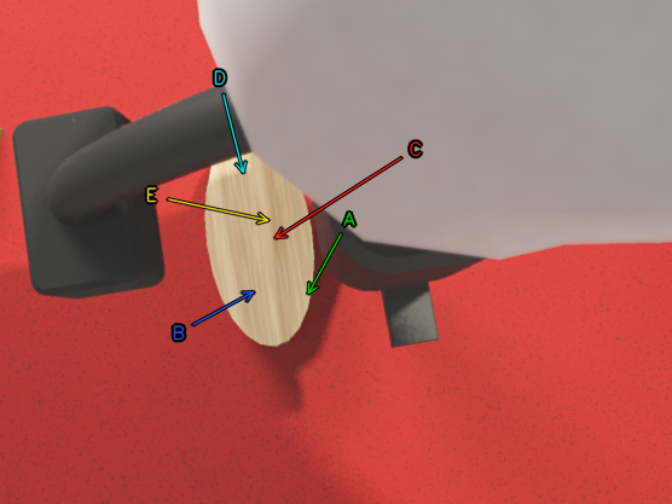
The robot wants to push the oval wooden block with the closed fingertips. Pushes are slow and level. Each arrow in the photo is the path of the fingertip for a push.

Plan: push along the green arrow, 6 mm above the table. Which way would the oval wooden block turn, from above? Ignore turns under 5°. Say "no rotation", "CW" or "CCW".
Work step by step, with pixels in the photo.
The push goes from (341, 233) to (308, 293).
In the photo, it goes mostly down.
The center of mass is at (261, 243).
The push's line passes right of the center of mass.
Pushing down, right of the center of mass, turns it clockwise.
Answer: CW
